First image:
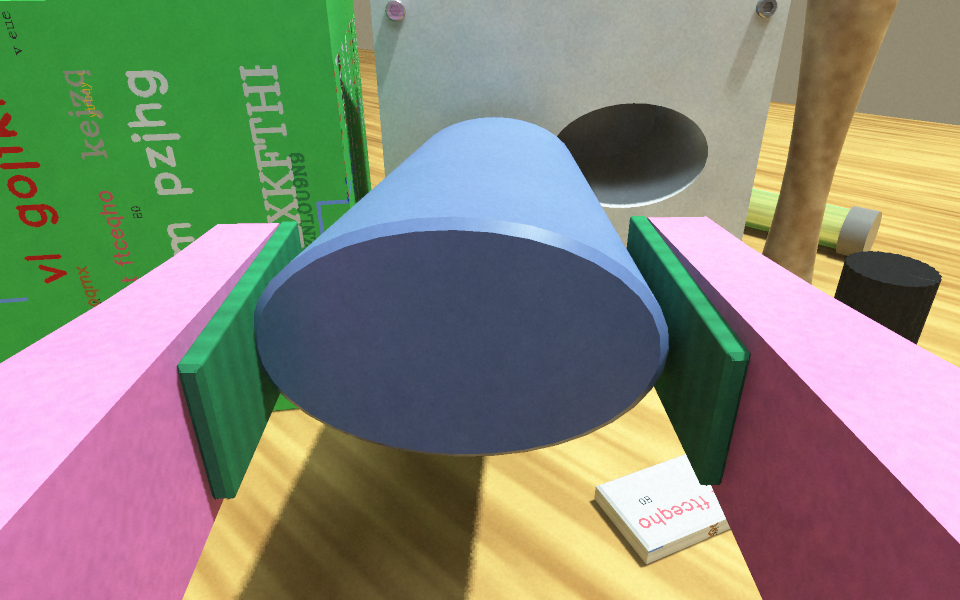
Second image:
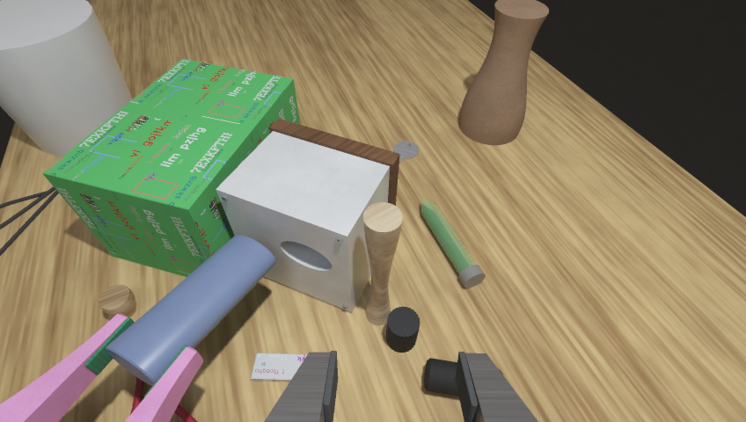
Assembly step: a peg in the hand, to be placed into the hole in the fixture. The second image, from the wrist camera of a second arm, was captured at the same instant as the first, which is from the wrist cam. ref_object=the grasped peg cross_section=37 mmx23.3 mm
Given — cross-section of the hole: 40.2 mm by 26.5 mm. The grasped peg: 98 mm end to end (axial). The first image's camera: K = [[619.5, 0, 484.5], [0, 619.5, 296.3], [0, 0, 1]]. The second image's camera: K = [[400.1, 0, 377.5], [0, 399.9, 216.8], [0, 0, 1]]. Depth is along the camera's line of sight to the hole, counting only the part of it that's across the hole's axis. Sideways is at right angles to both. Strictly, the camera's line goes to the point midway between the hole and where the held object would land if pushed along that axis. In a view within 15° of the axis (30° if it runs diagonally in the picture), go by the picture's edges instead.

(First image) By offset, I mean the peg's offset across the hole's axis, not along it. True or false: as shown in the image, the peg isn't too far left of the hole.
False

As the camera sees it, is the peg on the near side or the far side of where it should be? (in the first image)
the near side

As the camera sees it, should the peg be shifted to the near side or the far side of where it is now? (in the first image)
the far side

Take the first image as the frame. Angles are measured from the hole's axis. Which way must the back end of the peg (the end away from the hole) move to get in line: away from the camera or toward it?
Away from the camera

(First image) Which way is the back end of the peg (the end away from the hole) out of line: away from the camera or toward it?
Toward it
